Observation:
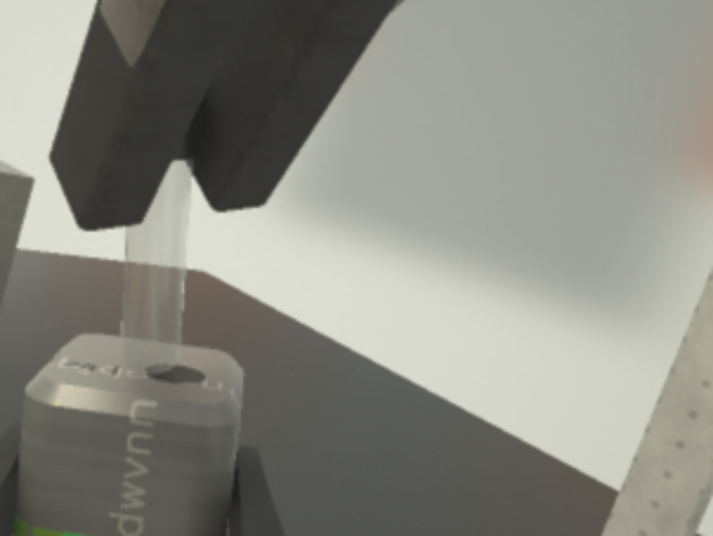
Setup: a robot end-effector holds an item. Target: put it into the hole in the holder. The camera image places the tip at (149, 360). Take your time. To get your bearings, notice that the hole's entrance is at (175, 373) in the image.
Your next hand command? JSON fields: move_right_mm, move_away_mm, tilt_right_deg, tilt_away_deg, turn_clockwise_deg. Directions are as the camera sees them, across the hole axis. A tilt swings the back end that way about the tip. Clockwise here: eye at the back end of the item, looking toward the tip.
{"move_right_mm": 3.9, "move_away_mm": 4.3, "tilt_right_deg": 2, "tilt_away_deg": 14, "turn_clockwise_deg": 0}
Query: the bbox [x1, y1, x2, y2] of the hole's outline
[144, 364, 205, 384]
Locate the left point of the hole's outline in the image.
(144, 370)
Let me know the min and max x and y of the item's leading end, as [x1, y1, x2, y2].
[123, 347, 175, 374]
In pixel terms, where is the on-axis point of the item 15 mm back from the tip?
(155, 263)
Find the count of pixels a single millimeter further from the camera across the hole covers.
2.1
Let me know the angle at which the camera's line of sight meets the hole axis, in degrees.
73 degrees
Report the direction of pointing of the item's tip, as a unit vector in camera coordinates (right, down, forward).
[-0.06, 0.93, 0.36]
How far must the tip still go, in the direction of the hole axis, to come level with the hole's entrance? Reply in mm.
2.9 mm
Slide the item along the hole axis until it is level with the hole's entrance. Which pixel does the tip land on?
(147, 380)
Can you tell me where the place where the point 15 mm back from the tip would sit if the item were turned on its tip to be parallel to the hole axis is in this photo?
(160, 256)
